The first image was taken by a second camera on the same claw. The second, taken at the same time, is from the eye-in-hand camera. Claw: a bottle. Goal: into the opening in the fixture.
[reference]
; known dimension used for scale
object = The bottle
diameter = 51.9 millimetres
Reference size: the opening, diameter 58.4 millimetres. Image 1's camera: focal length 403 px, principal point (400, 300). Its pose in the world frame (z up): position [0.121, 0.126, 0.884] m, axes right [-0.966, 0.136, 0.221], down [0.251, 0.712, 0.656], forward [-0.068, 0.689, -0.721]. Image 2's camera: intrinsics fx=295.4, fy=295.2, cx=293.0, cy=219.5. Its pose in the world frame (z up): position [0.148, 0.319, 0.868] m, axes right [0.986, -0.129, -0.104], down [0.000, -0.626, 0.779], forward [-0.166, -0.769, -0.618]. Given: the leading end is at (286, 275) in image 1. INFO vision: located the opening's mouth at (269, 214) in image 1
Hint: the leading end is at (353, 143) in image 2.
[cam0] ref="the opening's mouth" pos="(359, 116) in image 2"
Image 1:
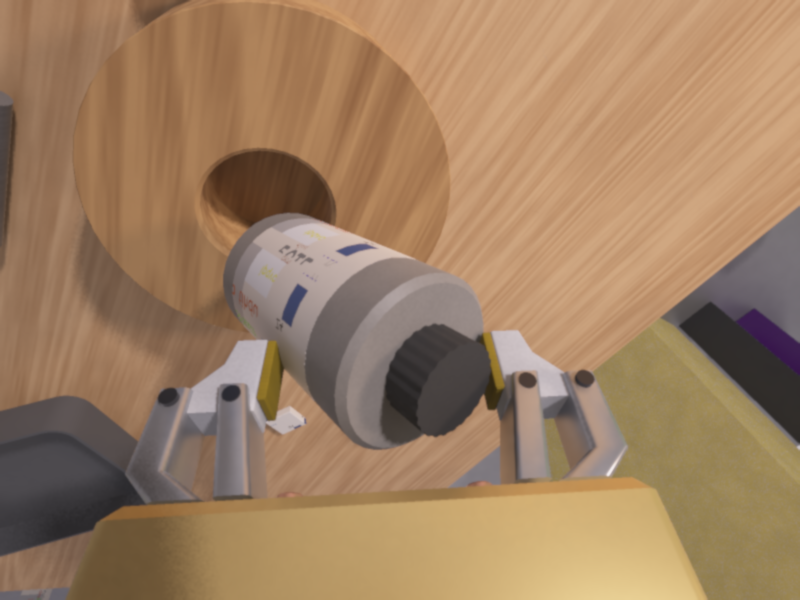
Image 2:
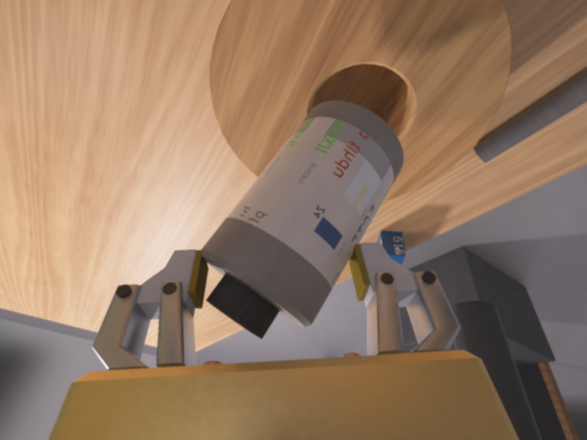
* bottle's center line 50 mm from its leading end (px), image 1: (352, 319)
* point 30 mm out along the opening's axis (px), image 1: (268, 251)
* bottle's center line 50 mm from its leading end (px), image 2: (299, 223)
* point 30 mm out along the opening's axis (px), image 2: (361, 149)
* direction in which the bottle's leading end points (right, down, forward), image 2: [0.54, -0.78, 0.33]
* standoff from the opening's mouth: 36.9 mm
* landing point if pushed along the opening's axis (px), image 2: (352, 103)
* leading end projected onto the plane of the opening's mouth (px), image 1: (285, 228)
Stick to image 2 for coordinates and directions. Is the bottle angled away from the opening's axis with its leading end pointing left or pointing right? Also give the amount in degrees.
right, 29°
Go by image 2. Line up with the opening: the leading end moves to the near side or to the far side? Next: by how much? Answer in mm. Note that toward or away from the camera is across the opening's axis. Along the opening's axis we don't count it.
far side, 9.2 mm
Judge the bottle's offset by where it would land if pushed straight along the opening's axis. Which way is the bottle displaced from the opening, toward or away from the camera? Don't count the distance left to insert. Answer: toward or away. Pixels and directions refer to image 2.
toward
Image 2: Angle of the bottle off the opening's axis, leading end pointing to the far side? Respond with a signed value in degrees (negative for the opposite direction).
-8
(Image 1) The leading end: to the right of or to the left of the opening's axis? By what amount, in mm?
right, 7.4 mm
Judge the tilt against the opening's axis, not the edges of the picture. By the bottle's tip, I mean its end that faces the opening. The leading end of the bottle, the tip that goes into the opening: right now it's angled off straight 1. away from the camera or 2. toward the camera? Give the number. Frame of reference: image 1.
1
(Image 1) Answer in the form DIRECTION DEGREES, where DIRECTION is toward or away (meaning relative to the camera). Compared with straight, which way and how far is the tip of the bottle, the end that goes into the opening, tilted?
away 20
